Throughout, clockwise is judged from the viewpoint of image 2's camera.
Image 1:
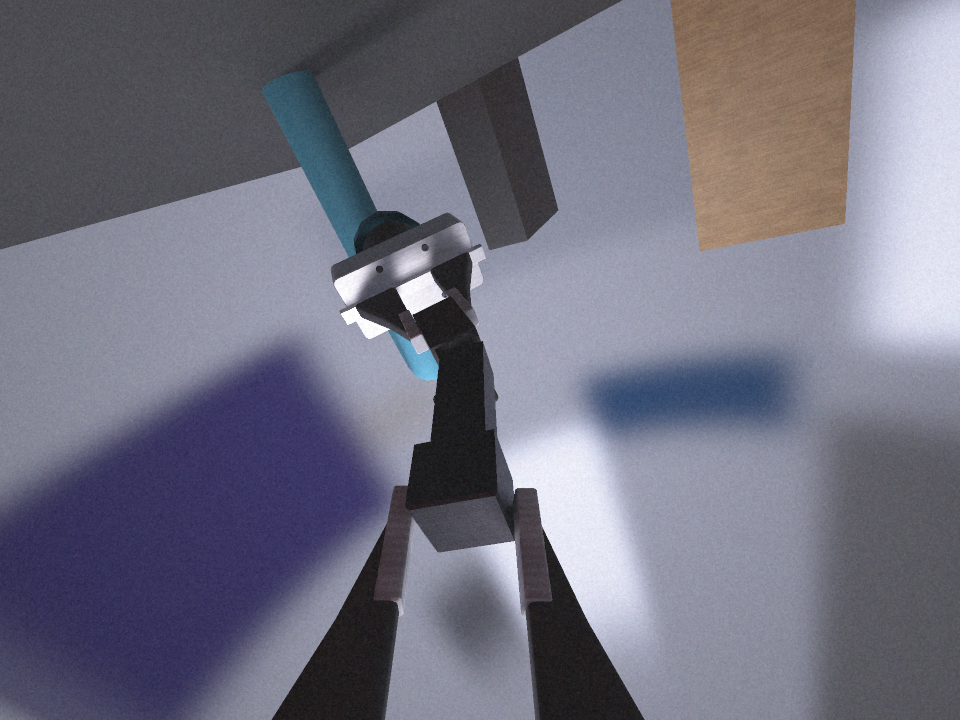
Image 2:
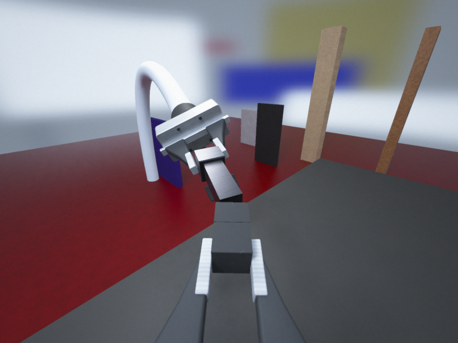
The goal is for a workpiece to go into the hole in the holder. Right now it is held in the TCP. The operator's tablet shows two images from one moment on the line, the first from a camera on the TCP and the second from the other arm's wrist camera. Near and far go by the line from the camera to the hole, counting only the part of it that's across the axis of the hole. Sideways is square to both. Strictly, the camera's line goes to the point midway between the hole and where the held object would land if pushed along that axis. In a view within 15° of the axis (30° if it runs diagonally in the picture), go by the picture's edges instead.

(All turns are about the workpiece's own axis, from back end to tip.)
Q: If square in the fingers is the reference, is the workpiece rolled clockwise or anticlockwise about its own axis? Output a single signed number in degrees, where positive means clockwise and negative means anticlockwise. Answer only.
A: 18
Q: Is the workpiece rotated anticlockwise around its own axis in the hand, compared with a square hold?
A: No
